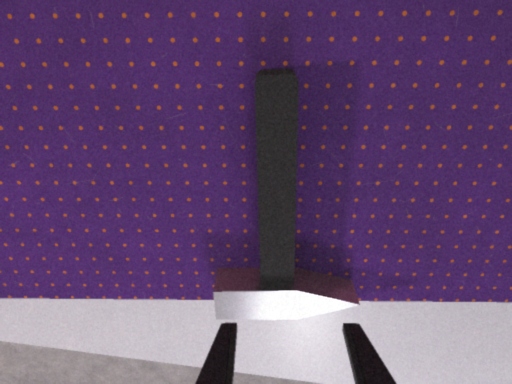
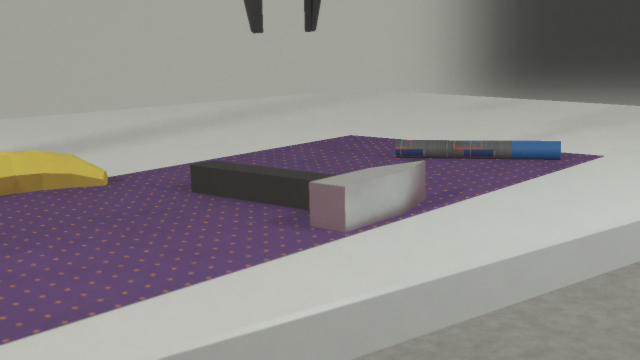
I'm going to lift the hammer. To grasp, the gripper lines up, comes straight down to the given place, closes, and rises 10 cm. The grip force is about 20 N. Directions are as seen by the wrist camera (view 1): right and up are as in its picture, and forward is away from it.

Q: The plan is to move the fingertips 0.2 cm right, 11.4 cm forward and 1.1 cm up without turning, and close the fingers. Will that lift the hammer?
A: Yes.
